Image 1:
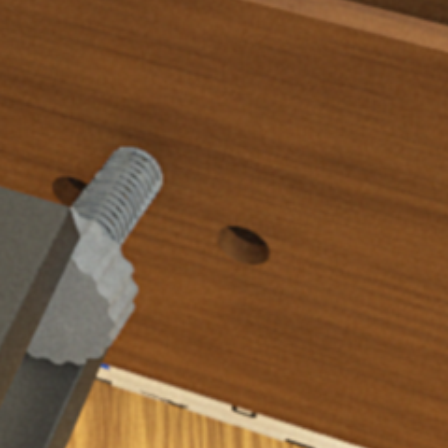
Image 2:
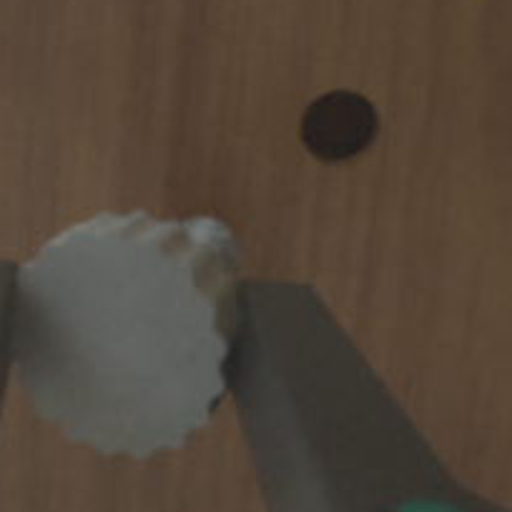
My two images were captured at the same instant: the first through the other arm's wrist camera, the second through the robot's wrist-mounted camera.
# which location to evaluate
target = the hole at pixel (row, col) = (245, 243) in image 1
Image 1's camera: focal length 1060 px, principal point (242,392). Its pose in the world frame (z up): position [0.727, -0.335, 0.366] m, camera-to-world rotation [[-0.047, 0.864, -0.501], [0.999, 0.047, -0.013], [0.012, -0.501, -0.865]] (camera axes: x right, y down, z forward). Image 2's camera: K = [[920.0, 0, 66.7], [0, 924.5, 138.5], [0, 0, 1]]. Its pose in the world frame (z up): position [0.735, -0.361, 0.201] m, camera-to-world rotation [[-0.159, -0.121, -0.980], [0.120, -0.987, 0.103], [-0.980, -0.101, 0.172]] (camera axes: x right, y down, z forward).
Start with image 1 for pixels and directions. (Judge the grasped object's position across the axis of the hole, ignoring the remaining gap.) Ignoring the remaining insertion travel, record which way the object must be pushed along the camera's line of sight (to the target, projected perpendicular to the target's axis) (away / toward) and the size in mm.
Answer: Away, 11.4 mm
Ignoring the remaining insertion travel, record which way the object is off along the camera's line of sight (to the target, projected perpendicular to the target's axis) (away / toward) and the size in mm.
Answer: Toward, 11.4 mm
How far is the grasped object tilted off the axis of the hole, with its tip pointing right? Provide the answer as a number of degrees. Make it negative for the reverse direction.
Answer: 4
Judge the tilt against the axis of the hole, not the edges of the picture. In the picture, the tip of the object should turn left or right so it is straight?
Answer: left
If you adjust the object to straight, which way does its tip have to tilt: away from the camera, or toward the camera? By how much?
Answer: Toward the camera, 12 degrees
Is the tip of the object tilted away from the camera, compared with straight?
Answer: Yes
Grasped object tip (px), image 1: (136,171)
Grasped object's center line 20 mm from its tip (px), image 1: (94,228)
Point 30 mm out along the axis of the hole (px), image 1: (192,356)
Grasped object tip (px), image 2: (204,251)
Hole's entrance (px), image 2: (340,128)
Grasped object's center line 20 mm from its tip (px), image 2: (167,288)
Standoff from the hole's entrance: 4.0 mm
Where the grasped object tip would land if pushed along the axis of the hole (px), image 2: (205,244)
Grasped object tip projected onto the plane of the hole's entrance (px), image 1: (144,157)
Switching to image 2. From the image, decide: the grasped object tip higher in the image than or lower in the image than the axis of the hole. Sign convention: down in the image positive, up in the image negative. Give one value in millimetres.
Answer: 20.2
